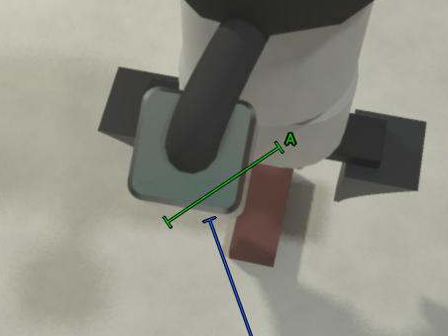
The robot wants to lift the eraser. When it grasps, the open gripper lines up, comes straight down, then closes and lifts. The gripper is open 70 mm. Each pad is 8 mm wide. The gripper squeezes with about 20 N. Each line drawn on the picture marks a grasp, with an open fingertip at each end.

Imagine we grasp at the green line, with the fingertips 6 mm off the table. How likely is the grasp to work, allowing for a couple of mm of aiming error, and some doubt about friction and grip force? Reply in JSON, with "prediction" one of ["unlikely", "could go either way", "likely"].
{"prediction": "unlikely"}
